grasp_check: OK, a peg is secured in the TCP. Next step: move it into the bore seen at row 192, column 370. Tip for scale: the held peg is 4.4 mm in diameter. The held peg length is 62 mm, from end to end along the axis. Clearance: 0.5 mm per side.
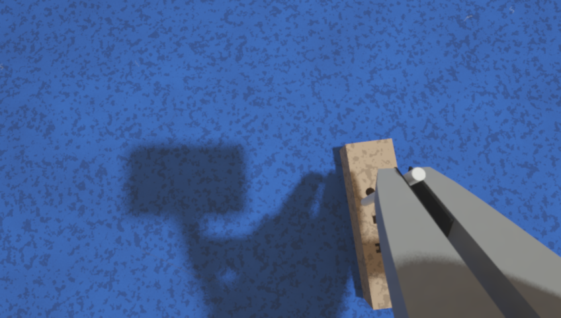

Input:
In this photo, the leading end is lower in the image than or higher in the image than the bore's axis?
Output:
lower
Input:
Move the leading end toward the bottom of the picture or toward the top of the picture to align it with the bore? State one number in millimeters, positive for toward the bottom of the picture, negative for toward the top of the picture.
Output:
-5
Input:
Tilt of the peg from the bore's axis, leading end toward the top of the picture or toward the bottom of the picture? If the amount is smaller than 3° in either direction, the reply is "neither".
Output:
down
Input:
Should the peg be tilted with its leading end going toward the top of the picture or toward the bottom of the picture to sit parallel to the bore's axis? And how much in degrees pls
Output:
7° up
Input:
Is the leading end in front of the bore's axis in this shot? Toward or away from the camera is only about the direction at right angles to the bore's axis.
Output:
yes
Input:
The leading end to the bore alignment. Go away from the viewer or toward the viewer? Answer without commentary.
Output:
away
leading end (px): (364, 202)
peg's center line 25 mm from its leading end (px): (380, 194)
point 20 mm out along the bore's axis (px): (382, 190)
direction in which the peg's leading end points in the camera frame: [0.01, 0.30, 0.95]
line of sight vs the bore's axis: 17°
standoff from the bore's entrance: 3 mm
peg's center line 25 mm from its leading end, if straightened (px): (380, 201)
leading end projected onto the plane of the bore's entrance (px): (363, 202)
